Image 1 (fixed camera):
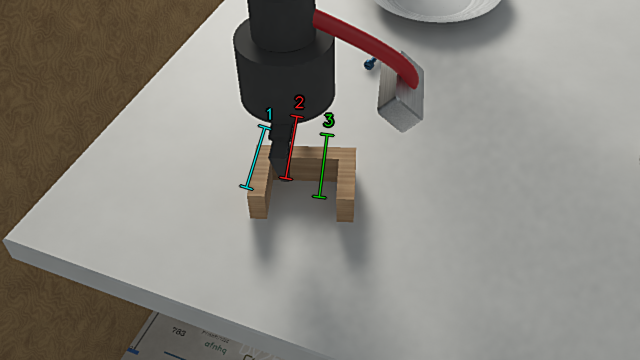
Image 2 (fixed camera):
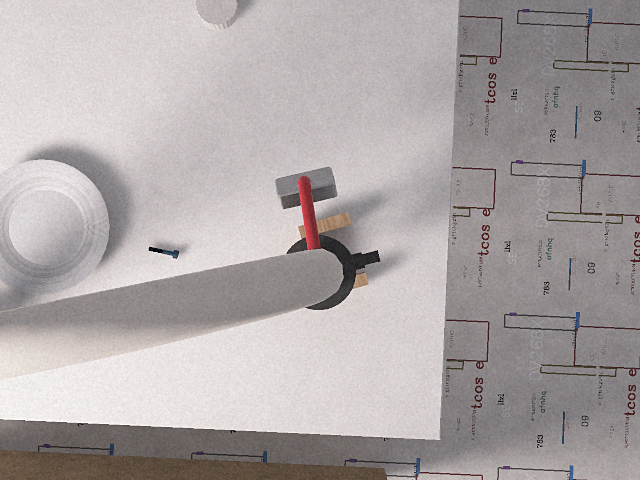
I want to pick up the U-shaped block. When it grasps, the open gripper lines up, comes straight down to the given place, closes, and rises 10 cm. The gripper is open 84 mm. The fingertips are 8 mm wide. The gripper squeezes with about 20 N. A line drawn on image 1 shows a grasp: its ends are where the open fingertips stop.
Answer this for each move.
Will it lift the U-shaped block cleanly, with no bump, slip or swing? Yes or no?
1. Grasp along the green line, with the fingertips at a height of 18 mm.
Yes
